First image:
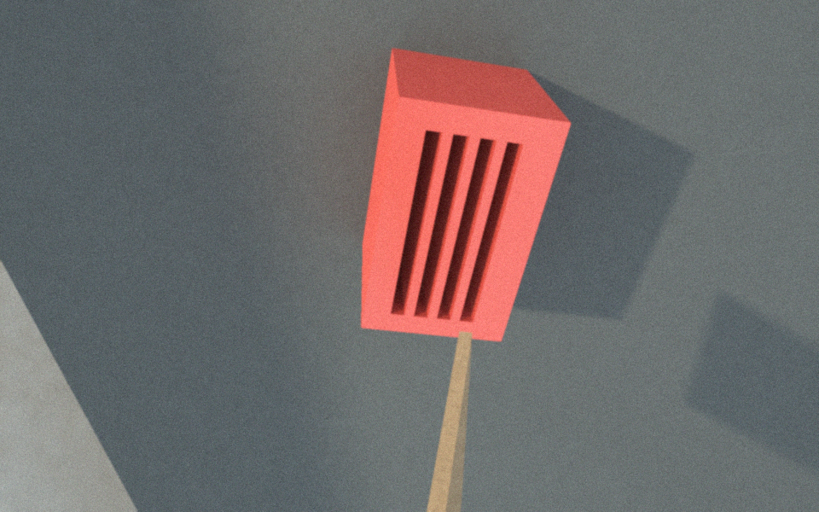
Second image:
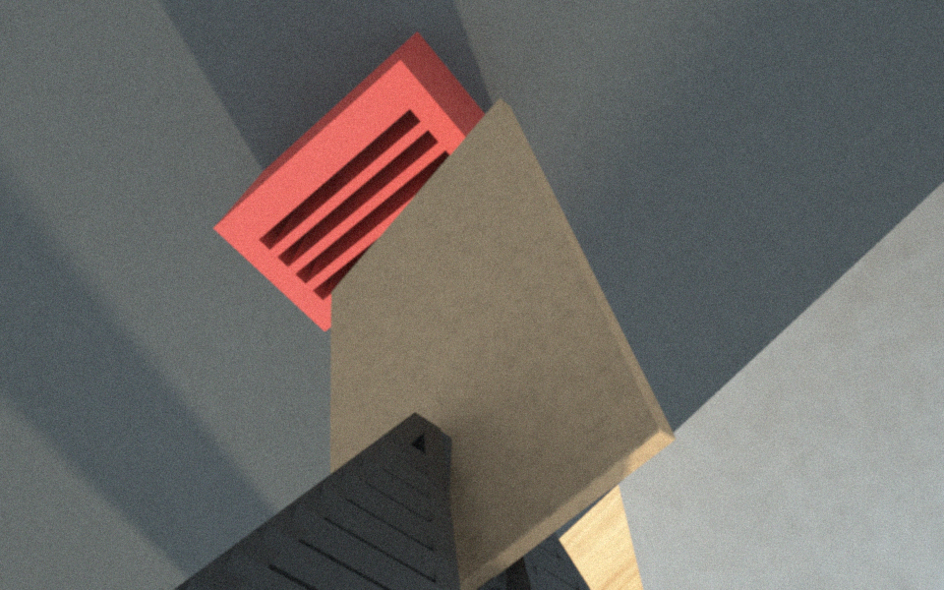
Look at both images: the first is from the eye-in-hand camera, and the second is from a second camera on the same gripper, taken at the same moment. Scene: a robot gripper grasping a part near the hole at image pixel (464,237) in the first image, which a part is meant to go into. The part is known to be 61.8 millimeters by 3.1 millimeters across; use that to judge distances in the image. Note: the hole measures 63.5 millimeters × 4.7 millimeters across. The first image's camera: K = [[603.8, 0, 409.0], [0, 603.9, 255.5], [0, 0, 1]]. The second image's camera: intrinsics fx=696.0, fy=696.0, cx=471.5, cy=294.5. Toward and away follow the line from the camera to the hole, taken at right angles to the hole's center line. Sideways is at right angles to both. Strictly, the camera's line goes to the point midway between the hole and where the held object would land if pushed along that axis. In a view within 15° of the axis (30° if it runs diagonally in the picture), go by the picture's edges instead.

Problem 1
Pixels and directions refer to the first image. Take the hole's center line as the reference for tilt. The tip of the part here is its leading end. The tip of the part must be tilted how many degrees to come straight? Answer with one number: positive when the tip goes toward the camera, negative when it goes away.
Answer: +4°
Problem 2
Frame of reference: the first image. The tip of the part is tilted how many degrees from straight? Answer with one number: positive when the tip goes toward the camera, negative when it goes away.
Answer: -4°
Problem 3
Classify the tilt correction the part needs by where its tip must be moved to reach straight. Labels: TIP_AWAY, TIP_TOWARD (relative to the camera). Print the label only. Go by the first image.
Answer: TIP_TOWARD
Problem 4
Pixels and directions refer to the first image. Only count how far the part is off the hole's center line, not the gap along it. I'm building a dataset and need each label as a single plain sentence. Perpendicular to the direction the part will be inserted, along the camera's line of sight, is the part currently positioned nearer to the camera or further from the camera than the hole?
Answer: It is positioned further from the camera.
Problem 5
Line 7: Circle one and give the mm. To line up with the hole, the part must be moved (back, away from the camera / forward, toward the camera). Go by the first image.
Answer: Forward, toward the camera, 26.6 mm
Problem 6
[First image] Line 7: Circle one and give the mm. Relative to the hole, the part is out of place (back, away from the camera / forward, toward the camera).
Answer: Back, away from the camera, 26.6 mm
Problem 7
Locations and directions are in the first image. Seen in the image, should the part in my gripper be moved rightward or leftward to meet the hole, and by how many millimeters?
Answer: Rightward, 11.8 mm
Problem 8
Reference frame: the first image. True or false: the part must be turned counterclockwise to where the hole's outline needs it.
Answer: False
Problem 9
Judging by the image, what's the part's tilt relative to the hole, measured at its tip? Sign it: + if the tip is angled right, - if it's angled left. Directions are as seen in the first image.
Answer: 13°
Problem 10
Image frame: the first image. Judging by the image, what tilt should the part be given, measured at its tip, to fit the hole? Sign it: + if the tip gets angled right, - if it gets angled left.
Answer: -13°
